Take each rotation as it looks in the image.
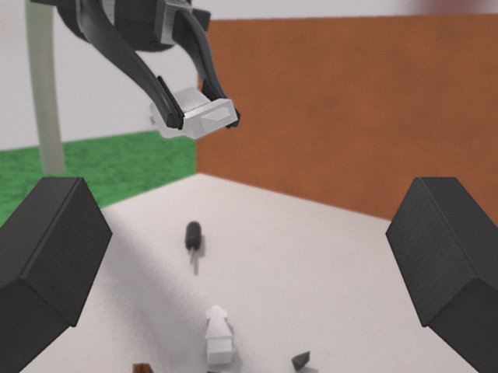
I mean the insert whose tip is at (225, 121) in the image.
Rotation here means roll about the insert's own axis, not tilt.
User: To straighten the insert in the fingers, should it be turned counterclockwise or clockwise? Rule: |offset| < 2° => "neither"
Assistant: clockwise
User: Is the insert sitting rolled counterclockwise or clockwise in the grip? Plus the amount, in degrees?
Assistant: 22° counterclockwise
